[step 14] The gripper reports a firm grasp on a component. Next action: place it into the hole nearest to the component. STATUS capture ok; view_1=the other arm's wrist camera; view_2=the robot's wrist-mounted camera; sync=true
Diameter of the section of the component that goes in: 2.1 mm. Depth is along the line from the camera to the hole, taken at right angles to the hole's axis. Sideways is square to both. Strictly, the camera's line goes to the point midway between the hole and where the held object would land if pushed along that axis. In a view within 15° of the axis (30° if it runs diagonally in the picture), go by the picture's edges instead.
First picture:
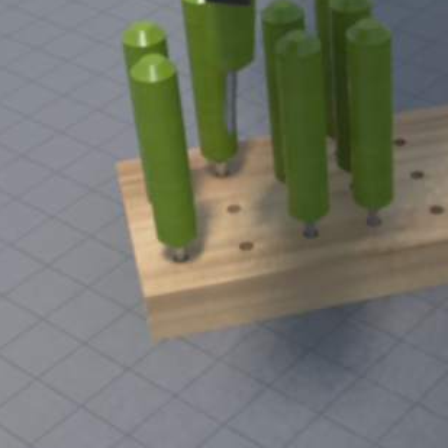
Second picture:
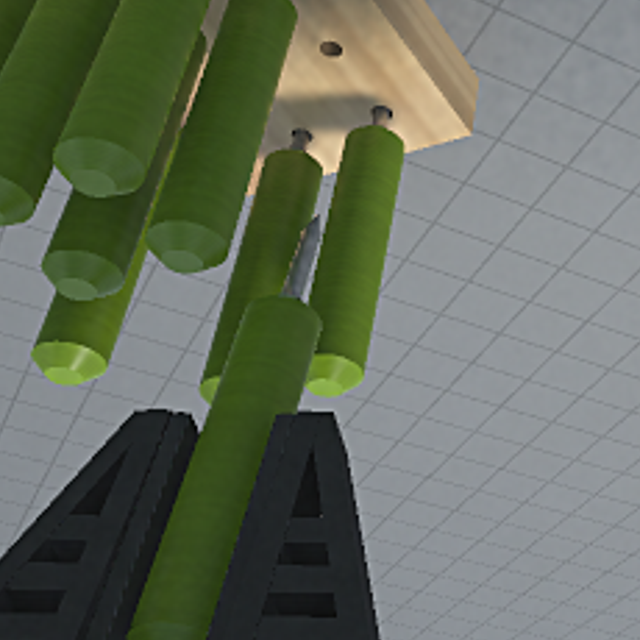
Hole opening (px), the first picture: (246, 246)
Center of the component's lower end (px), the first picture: (229, 135)
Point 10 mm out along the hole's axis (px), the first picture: (241, 203)
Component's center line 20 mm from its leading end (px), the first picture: (231, 31)
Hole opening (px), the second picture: (331, 49)
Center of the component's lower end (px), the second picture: (318, 215)
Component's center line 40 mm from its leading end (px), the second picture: (211, 536)
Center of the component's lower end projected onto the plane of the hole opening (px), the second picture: (357, 49)
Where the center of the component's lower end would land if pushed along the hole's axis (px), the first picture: (243, 257)
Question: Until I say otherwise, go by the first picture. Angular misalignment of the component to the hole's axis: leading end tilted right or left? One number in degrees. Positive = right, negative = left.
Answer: -6
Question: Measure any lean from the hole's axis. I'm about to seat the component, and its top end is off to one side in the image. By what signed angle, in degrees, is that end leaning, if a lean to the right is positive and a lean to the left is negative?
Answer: 6°
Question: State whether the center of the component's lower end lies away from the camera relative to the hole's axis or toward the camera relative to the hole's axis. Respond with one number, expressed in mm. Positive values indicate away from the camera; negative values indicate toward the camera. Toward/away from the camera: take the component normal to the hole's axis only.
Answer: -3.2
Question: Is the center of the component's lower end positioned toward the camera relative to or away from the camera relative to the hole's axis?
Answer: Toward
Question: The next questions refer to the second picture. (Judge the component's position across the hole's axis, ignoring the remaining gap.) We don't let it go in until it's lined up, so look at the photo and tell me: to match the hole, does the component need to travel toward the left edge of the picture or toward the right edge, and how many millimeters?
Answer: Toward the left edge, 3.1 mm
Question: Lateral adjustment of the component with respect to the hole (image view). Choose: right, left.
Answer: Left
